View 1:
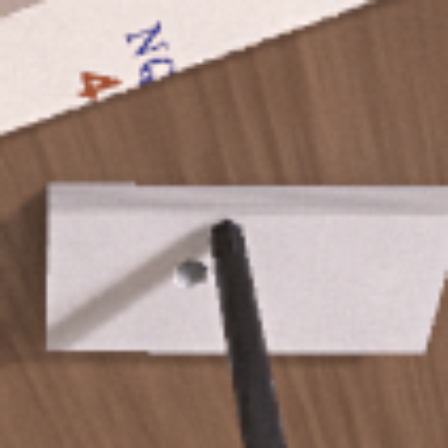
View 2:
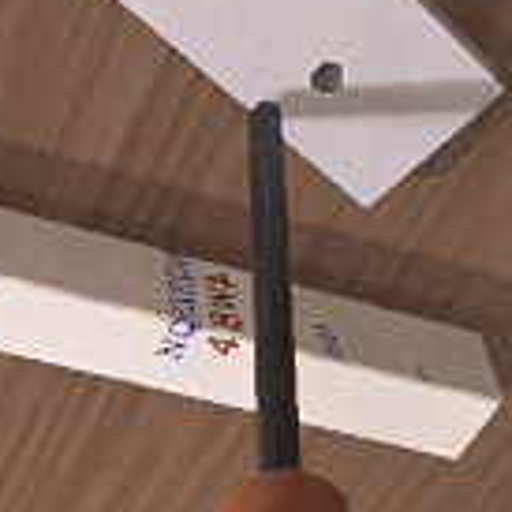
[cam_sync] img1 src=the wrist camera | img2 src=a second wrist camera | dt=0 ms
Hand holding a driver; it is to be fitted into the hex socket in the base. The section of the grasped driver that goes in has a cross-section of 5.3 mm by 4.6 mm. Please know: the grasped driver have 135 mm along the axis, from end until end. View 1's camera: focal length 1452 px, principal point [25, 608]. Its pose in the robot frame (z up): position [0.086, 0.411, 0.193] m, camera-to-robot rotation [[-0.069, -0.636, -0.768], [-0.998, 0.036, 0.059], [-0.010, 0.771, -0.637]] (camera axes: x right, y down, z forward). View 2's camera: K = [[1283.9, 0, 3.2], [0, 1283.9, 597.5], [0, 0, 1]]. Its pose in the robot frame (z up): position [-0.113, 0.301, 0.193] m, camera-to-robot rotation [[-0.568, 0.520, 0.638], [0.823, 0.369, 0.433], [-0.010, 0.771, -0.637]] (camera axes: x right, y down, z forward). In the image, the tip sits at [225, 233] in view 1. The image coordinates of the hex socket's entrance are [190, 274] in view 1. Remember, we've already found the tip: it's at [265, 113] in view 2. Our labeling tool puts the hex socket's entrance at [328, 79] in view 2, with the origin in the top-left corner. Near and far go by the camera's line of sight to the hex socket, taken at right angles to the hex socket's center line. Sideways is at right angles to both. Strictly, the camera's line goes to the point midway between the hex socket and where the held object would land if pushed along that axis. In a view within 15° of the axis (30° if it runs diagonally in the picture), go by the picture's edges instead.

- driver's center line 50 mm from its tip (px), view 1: [261, 430]
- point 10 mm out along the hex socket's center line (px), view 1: [194, 314]
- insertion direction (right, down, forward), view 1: [0.01, -0.77, 0.64]
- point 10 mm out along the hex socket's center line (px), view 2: [338, 113]
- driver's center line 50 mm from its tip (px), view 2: [274, 346]
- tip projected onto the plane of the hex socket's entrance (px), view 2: [263, 106]
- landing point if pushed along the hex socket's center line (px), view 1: [224, 224]
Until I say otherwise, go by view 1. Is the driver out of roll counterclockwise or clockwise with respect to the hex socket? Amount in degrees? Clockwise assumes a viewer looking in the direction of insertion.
Can't tell exactly from this view: somewhere between 10° clockwise and 18° counterclockwise. I'd look again from closer, or from another side.
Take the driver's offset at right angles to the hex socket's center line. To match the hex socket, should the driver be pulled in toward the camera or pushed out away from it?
Pushed out
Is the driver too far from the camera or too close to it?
Too close to the camera, by 8 mm.
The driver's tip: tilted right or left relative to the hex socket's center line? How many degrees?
left, 1°
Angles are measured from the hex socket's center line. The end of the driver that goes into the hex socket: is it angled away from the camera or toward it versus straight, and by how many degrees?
Away from the camera, 7°
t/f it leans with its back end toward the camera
true
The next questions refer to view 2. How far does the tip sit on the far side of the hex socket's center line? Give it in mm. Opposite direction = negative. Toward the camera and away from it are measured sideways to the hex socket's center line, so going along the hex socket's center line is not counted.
+1
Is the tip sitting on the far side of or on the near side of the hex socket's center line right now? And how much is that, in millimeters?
far side, 1 mm
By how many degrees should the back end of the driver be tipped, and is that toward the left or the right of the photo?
6°, toward the right.
